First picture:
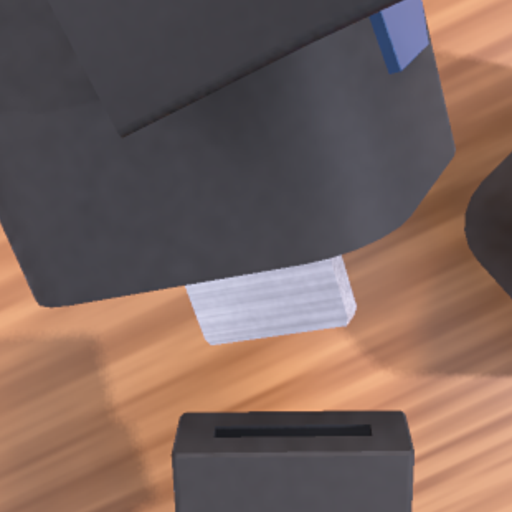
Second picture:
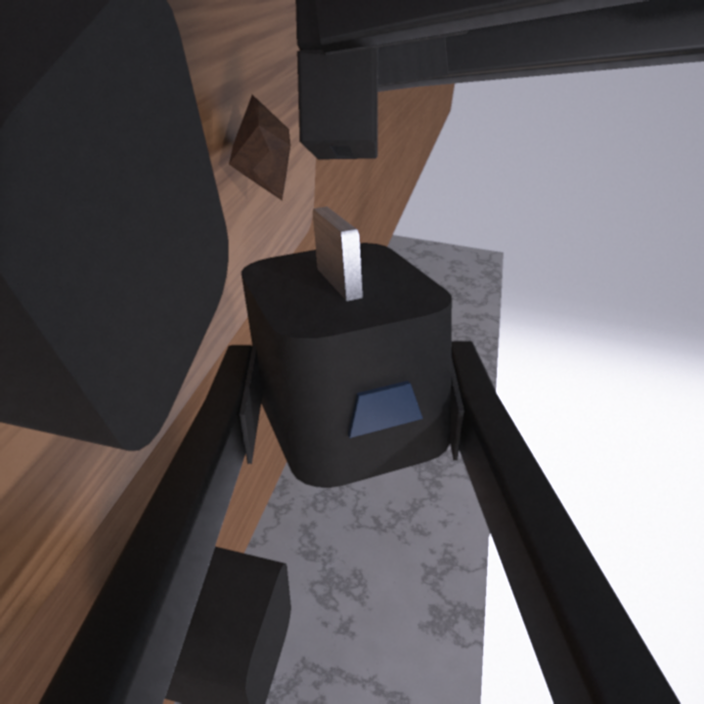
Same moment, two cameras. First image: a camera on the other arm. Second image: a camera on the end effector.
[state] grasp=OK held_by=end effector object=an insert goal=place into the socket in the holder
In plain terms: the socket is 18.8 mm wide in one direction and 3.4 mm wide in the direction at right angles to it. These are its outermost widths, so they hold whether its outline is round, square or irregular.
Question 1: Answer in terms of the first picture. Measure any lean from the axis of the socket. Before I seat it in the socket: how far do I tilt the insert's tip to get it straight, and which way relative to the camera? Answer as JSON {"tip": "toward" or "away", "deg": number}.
{"tip": "toward", "deg": 2}
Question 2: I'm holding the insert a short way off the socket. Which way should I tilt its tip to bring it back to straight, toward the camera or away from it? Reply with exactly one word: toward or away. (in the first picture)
toward
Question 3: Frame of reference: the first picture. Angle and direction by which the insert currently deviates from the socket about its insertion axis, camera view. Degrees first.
22° clockwise
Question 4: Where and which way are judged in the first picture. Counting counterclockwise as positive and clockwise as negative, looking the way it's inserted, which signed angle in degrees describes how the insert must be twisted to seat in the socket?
22°
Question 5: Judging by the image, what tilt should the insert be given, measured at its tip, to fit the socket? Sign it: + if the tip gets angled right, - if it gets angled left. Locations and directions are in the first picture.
-17°
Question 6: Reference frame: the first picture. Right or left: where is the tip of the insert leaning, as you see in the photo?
right
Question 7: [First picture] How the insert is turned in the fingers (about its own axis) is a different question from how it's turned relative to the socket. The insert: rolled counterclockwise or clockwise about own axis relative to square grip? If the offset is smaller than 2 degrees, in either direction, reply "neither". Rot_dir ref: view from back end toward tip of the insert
Clockwise
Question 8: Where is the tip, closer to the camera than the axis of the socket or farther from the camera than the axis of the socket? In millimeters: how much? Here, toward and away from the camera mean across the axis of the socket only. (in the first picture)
2.0 mm farther
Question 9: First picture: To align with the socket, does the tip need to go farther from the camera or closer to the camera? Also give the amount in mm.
2.0 mm closer
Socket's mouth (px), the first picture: x=292, y=430
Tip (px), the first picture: x=281, y=330
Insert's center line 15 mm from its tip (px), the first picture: x=239, y=205
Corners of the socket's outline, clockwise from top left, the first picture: x=215, y=425, x=370, y=424, x=372, y=435, x=213, y=437
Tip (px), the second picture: x=333, y=218
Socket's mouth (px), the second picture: x=342, y=152
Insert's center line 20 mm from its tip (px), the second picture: x=341, y=314
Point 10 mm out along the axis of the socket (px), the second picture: x=343, y=208
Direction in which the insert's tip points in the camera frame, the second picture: [-0.06, -0.88, -0.47]
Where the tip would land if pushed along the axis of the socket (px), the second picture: x=332, y=153
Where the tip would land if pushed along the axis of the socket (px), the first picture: x=282, y=424
